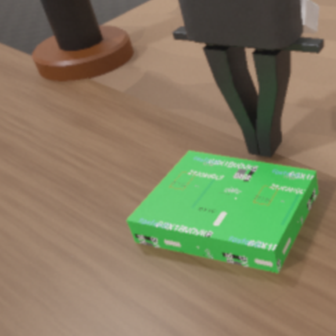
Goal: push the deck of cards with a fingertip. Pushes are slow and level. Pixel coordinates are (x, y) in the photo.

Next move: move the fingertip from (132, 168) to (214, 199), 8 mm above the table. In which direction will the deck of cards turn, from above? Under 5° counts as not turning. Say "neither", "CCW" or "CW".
neither
